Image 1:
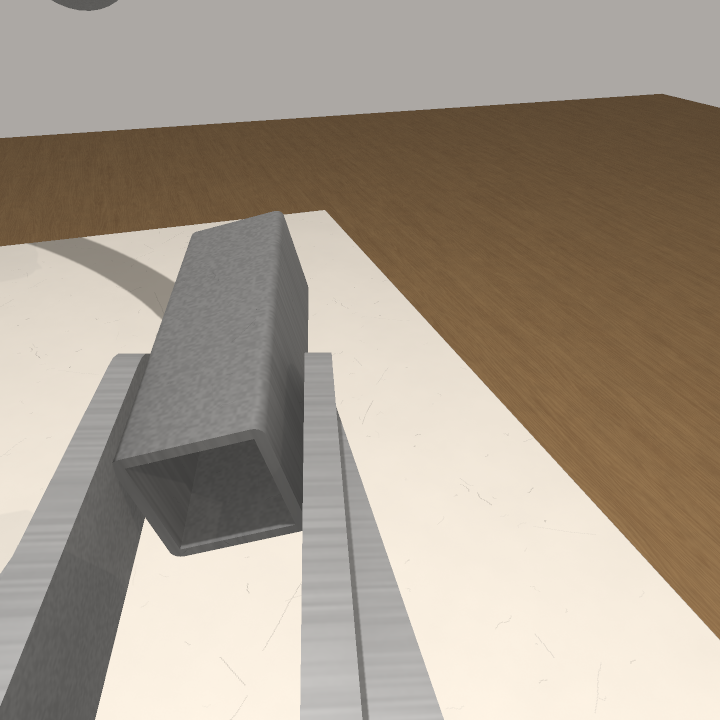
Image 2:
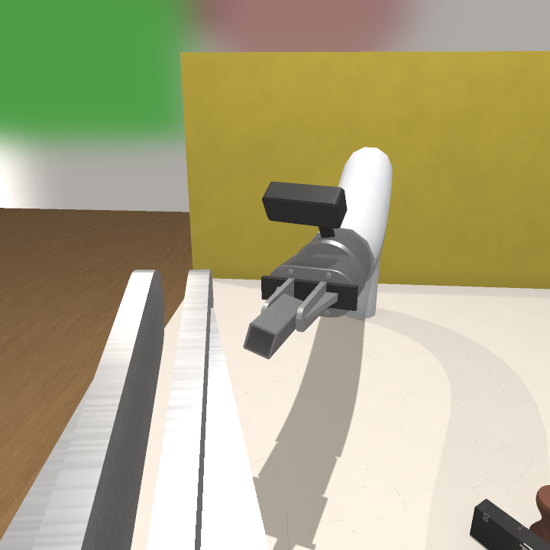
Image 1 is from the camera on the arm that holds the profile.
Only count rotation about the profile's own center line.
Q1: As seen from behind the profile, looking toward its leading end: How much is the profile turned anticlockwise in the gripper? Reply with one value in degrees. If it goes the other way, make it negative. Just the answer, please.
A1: 16
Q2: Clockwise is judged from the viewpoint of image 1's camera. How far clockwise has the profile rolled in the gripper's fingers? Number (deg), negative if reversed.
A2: -16
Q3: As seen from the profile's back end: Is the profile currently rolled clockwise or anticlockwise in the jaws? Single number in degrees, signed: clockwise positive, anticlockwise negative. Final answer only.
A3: -16
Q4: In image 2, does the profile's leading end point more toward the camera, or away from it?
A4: Toward
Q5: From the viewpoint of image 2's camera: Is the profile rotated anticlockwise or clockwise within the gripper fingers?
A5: Clockwise
